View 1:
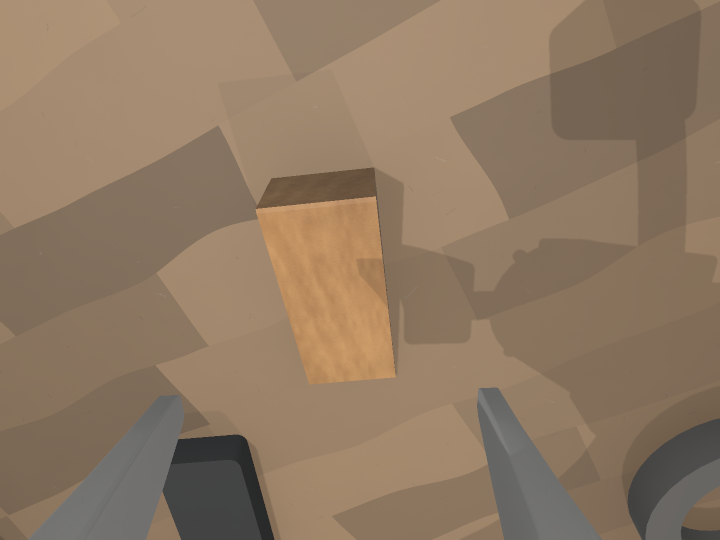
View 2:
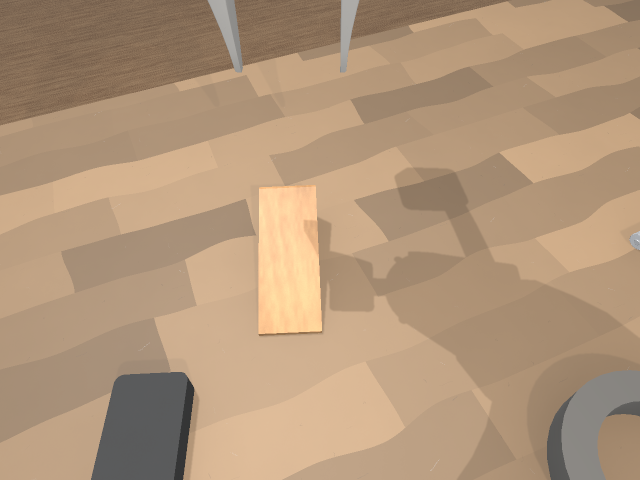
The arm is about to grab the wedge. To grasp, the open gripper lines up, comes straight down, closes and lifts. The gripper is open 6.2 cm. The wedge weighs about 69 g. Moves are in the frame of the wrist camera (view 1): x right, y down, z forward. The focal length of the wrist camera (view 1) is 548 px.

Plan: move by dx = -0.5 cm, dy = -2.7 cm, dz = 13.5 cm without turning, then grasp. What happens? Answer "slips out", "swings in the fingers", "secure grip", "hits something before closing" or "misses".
secure grip

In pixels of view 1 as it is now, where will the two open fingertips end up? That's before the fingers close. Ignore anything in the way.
[266, 274] and [402, 270]

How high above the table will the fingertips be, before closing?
1.5 cm
